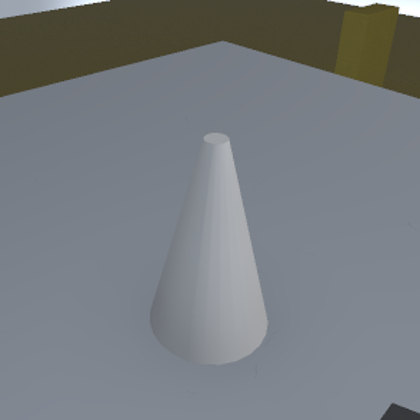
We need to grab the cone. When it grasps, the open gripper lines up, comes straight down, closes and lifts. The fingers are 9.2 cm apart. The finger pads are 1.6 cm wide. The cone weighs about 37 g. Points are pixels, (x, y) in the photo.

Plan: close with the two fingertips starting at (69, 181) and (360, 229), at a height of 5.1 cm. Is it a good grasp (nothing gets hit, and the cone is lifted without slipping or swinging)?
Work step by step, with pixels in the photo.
Way in: clear.
The fingers overlap it by 2.1 cm from their tips.
Width at the pads: 1.7 cm
Once gripped, the pads press on it about 15° from head-on.
Weight: about 37 g
Center of mass: (210, 271), 0.1 cm horizontally from the middle of where it's gripped
The pads can hold that.
Answer: Yes
